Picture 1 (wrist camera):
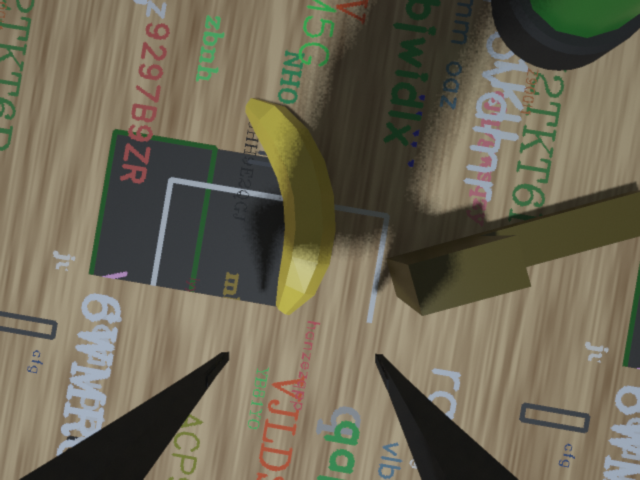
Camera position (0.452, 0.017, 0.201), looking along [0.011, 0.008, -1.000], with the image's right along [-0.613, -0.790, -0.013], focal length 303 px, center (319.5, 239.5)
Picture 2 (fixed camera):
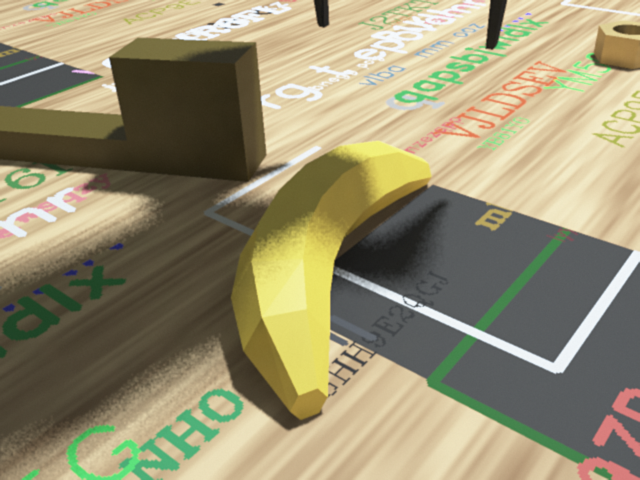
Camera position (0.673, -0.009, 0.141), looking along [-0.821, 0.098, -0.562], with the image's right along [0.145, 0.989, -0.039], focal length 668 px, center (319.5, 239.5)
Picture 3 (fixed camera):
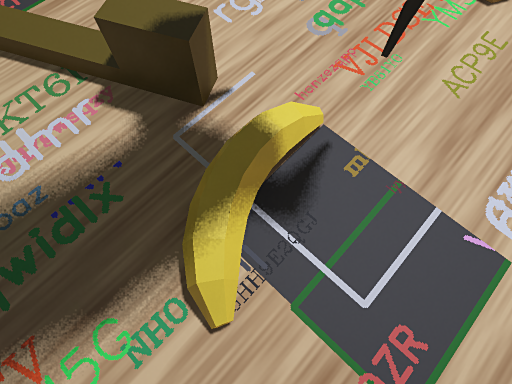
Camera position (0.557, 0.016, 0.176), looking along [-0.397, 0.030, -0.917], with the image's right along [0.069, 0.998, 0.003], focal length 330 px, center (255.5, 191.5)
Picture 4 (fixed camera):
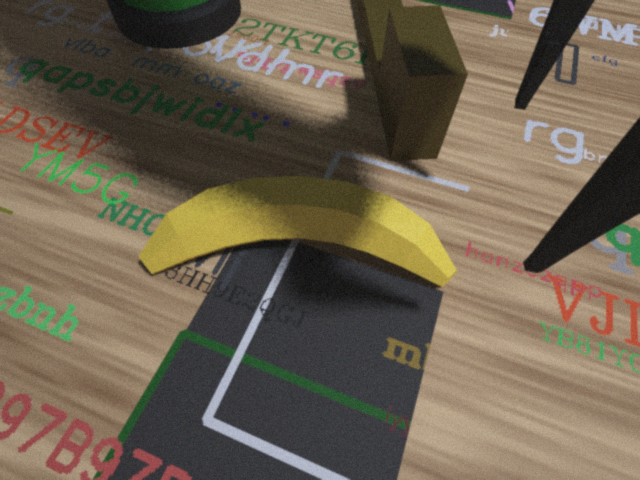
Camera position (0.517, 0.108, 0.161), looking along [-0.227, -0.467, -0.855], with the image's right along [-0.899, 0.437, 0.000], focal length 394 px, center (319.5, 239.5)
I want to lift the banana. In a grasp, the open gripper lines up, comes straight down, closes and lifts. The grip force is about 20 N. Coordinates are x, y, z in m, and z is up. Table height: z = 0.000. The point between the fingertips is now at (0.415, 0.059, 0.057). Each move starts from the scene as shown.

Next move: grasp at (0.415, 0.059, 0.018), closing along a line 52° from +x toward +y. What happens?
The fingers miss it, and close on air.

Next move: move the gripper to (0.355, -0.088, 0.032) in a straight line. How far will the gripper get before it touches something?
About 0.096 m

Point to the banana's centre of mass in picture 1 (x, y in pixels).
(298, 200)

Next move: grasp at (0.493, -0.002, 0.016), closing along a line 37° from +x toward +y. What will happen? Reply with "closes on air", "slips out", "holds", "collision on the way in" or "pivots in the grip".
slips out

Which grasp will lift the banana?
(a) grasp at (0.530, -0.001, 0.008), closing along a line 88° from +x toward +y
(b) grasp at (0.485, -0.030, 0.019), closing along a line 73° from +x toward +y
(a)

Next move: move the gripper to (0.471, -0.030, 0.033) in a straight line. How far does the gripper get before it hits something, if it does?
About 0.042 m

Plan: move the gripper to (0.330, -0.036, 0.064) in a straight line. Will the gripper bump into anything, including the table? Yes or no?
No
